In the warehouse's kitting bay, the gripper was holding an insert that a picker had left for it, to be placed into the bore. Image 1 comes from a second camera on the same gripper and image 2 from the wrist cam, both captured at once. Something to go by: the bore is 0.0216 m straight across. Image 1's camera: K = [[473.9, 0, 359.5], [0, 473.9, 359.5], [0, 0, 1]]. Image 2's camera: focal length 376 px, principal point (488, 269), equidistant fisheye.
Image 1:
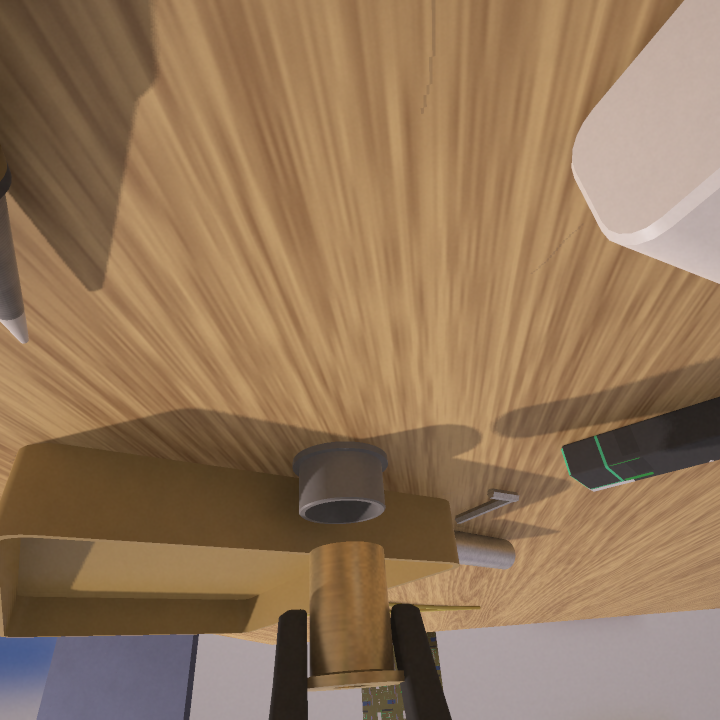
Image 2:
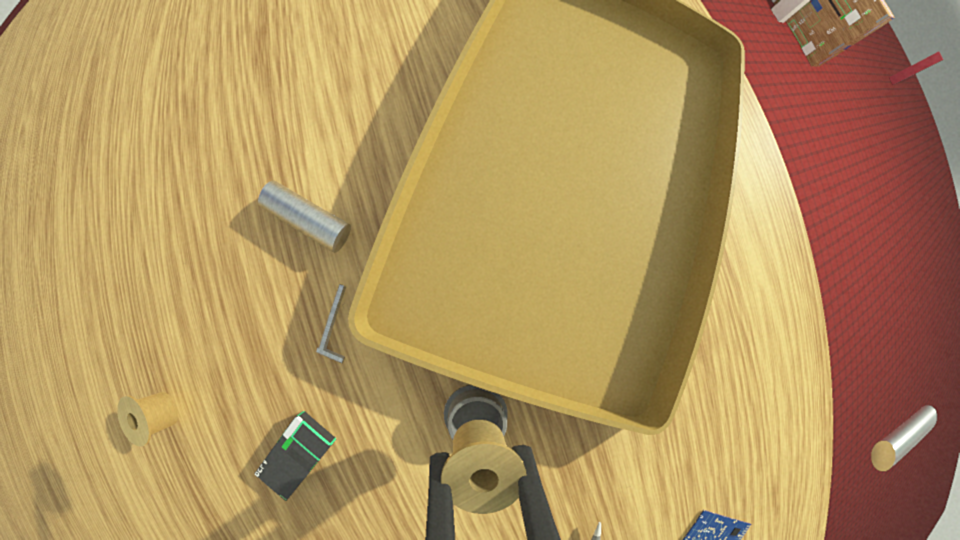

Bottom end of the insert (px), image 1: (346, 552)
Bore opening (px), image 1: (342, 512)
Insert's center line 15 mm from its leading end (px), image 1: (349, 614)
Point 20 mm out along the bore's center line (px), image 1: (345, 588)
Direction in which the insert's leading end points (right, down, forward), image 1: [-0.07, -0.80, 0.59]
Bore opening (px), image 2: (477, 425)
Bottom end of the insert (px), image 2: (478, 443)
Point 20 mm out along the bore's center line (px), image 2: (480, 443)
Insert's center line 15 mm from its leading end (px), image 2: (481, 460)
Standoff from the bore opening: 11.7 mm
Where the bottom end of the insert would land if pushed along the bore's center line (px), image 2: (477, 432)
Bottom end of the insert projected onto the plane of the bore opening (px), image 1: (344, 508)
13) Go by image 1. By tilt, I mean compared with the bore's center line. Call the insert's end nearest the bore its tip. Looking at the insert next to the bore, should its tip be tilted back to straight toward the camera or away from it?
Its tip should be tilted back toward the camera.
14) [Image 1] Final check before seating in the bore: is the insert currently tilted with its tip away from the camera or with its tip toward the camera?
It is tilted with its tip 2° away from the camera.
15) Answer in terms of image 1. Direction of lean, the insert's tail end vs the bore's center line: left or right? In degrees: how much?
0°
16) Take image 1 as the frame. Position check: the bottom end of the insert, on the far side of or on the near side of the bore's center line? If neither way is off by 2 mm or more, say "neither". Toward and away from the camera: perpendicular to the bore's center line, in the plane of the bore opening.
Near side
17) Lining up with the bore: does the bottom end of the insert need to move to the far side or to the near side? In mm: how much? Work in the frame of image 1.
Far side, 3.3 mm
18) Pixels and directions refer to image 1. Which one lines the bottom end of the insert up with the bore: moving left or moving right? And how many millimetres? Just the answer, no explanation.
Left, 0.7 mm
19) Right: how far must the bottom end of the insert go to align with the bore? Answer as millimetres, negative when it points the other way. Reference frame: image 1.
-0.7
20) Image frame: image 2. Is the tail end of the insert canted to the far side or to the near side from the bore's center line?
Far side
